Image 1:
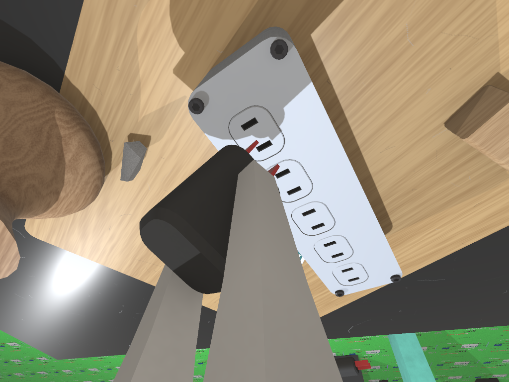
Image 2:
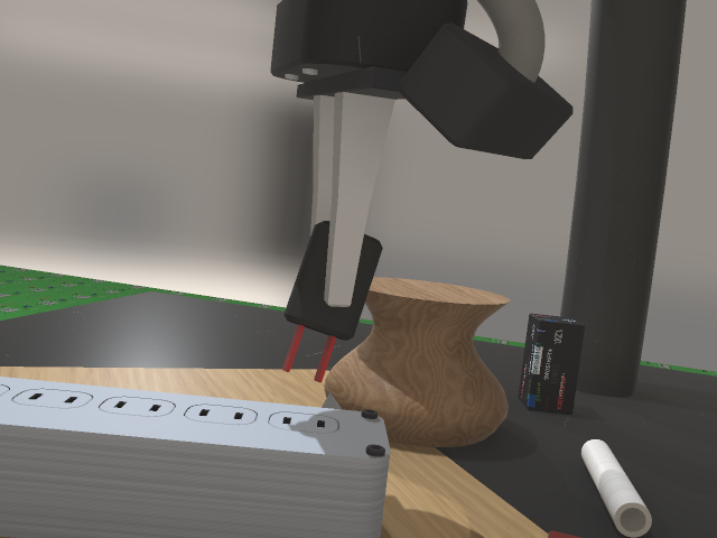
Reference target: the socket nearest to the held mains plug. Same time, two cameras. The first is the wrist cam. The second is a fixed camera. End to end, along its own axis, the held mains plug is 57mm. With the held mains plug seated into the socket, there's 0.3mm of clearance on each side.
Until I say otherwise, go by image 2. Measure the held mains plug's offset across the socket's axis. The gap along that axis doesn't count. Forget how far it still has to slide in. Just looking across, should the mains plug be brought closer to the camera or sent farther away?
farther away
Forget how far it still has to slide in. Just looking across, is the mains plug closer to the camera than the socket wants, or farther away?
closer
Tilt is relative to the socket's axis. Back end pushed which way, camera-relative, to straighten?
Toward the camera.
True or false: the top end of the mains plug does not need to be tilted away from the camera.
True
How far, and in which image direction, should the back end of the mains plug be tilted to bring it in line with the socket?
13° to the left
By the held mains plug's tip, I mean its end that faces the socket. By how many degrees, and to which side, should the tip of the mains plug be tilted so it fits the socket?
13° to the right
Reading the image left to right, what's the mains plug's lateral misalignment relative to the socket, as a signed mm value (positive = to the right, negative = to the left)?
-2.7 mm
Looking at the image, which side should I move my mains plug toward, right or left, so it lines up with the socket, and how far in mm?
Right, 2.7 mm
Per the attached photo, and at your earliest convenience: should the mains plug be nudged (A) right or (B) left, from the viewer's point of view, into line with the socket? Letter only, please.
A
